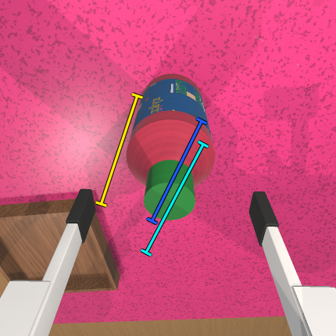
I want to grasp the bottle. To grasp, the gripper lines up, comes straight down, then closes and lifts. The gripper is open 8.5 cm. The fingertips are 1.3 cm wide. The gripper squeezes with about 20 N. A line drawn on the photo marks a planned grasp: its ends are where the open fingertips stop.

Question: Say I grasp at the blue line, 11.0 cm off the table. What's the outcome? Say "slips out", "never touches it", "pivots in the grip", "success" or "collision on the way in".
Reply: success
